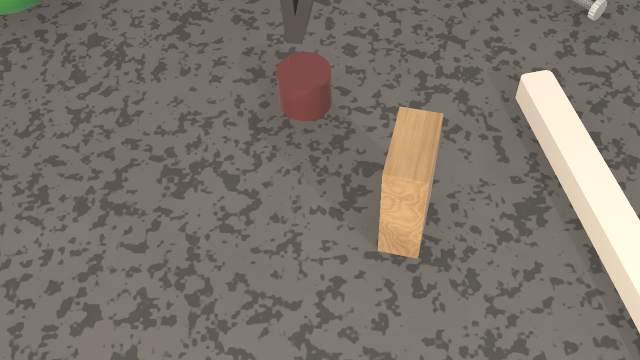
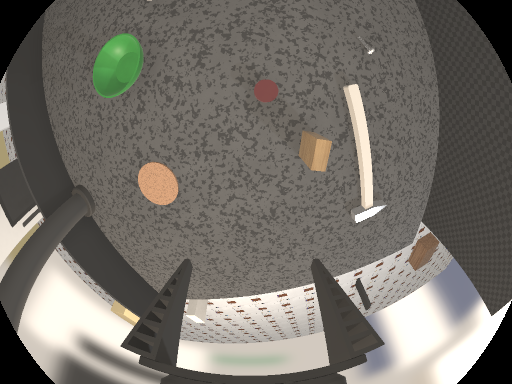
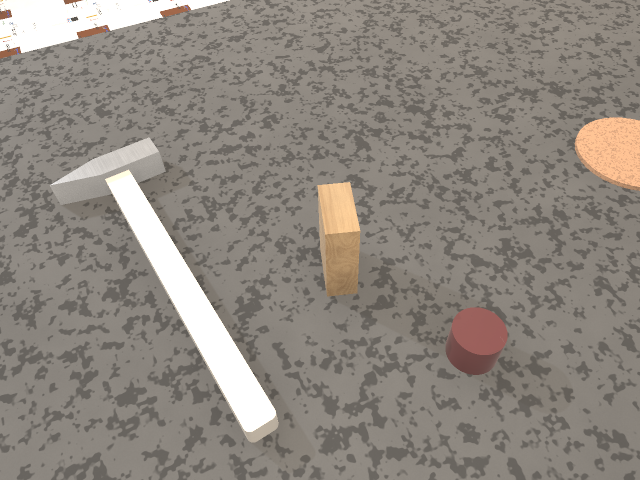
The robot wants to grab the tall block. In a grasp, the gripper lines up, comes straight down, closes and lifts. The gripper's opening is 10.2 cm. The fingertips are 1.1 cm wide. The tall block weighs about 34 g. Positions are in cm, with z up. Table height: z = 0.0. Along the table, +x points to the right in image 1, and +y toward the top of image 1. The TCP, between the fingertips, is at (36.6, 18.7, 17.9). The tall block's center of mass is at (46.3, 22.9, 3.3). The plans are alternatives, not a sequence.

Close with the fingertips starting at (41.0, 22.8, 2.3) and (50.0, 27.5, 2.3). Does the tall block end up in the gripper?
No

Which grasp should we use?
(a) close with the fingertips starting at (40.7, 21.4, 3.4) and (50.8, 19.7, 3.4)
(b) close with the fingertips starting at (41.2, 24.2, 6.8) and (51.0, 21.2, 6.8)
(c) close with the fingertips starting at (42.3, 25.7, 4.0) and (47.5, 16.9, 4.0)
(a)

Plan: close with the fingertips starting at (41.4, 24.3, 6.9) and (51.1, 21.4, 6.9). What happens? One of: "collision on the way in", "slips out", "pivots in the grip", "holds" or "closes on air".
closes on air

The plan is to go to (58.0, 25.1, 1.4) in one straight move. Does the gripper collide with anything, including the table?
Yes

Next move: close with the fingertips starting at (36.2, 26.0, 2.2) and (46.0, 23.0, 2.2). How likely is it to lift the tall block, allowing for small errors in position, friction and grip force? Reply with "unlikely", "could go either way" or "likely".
unlikely

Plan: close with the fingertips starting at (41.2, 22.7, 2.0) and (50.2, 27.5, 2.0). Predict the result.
It slips out as the fingers close.
